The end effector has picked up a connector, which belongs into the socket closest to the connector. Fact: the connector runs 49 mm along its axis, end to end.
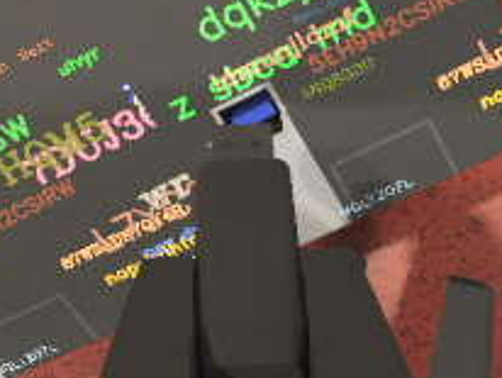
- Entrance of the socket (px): (253, 119)
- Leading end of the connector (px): (242, 146)
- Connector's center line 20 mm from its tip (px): (246, 230)
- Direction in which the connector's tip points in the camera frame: [-0.06, -0.55, 0.83]
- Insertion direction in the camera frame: [-0.06, -0.55, 0.83]
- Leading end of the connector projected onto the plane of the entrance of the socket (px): (239, 93)

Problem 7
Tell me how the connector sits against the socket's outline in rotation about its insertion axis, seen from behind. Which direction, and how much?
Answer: Clockwise, 26 degrees

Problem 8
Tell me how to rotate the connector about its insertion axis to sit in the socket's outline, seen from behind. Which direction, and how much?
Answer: Counterclockwise, 26 degrees

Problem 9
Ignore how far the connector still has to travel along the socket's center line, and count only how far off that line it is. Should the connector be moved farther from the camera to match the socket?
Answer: Yes

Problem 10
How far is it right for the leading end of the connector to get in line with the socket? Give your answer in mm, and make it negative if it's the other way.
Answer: 2

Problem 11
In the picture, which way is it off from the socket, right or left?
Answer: left
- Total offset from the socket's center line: 5 mm
